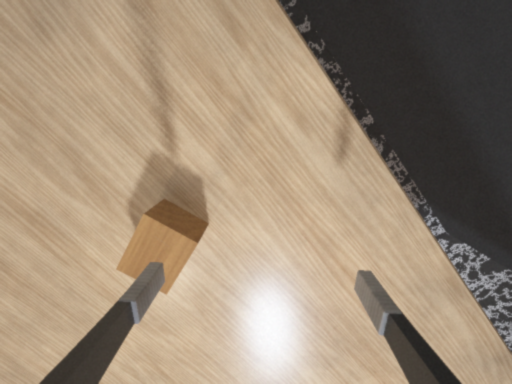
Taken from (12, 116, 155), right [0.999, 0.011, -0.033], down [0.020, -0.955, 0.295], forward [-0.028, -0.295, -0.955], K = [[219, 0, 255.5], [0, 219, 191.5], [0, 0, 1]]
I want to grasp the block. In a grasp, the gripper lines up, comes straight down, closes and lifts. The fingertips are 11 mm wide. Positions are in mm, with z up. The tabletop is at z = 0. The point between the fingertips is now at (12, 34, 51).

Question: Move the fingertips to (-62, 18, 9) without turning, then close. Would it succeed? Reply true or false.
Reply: true

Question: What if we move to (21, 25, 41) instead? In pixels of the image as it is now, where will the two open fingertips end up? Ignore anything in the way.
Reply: (188, 275) and (361, 282)

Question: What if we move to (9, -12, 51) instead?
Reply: (168, 334) and (340, 342)

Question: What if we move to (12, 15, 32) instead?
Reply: (180, 278) and (339, 285)

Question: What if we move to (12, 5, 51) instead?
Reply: (170, 313) and (348, 321)
